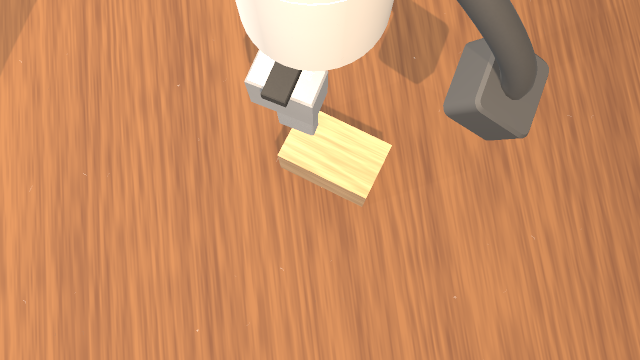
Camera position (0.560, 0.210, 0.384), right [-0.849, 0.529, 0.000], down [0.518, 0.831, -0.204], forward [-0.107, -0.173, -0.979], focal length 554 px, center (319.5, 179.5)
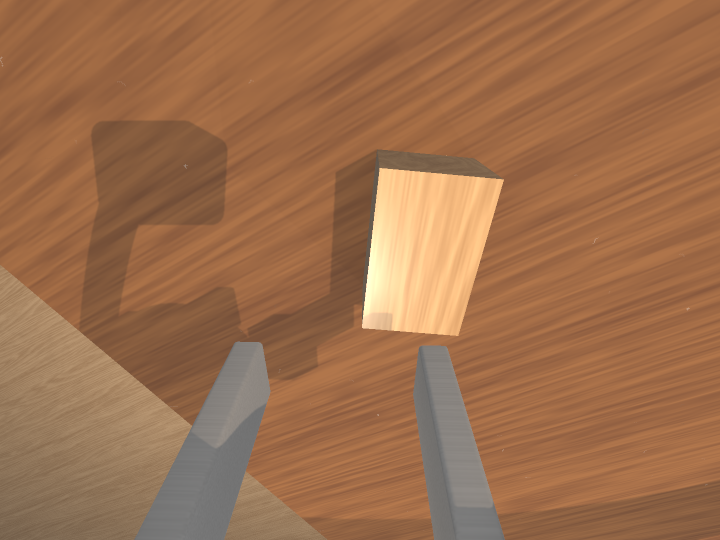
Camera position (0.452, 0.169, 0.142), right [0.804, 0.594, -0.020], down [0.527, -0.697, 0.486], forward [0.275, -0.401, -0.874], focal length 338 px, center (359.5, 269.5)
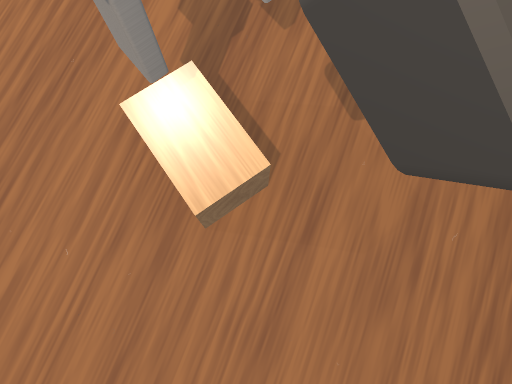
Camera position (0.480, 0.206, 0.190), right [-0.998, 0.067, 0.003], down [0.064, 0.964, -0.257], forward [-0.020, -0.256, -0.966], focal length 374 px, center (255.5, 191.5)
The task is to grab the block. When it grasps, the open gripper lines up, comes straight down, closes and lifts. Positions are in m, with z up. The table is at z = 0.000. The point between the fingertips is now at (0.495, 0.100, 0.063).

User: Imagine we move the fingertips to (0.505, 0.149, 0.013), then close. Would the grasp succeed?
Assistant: No

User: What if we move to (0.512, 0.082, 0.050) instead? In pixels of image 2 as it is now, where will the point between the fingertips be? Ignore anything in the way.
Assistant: (355, 391)

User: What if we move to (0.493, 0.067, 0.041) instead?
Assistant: (297, 375)

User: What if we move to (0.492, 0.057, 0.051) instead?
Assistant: (278, 406)

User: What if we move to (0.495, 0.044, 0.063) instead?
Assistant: (258, 454)
